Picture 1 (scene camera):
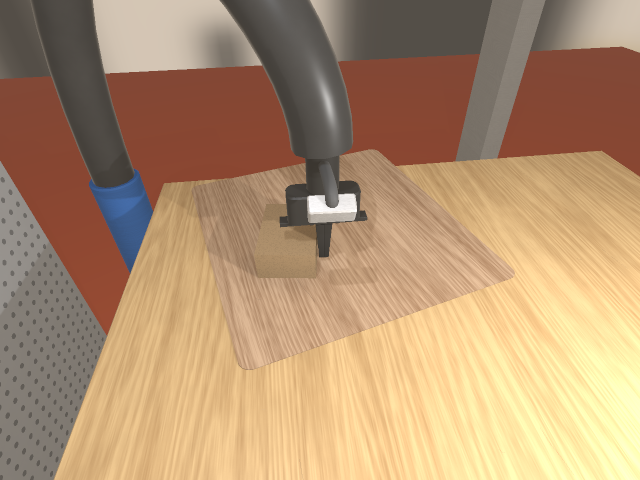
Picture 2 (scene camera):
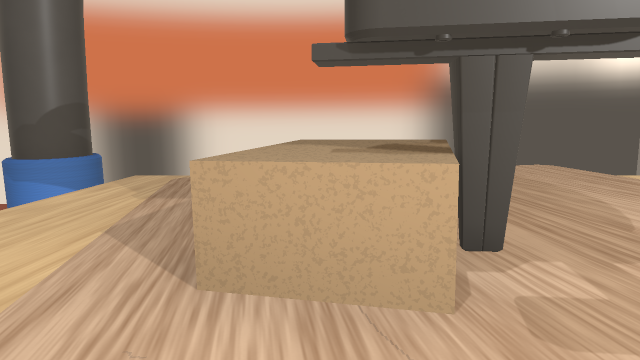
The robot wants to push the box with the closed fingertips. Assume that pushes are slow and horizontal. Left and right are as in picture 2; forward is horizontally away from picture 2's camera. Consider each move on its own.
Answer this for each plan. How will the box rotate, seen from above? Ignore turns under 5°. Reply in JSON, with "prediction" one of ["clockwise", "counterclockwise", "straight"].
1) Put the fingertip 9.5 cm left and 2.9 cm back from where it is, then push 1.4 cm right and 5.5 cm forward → {"prediction": "clockwise"}
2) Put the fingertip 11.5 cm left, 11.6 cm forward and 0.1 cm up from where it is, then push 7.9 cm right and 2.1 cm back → {"prediction": "clockwise"}
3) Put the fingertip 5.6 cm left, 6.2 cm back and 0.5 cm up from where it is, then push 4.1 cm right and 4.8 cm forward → {"prediction": "counterclockwise"}
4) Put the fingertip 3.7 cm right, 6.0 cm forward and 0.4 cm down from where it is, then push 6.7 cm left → {"prediction": "counterclockwise"}
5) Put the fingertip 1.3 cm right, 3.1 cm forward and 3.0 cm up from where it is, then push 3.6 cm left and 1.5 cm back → {"prediction": "clockwise"}
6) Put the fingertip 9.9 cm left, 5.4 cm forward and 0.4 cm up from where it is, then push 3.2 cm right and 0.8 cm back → {"prediction": "straight"}
